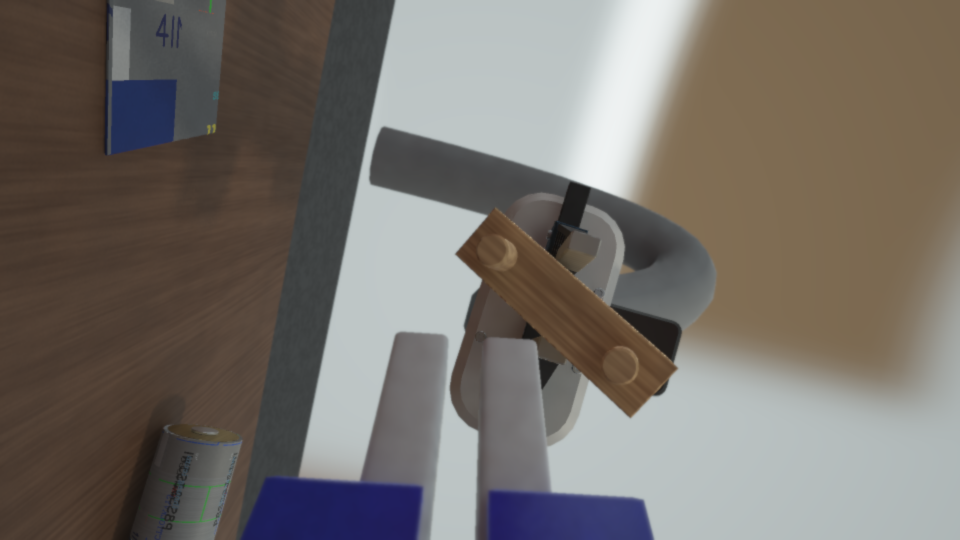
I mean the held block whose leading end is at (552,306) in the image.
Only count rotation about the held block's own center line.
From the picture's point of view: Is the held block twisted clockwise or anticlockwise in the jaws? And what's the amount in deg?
26° clockwise
